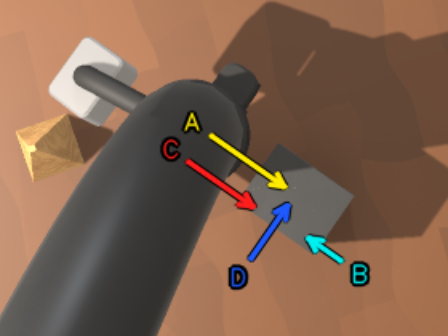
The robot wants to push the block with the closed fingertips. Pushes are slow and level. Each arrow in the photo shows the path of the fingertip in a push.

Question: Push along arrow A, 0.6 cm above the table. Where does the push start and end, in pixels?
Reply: From (211, 135) to (284, 186)

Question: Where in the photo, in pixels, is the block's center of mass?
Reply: (295, 196)

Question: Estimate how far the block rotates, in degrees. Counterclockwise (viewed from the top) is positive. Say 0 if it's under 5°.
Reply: 0
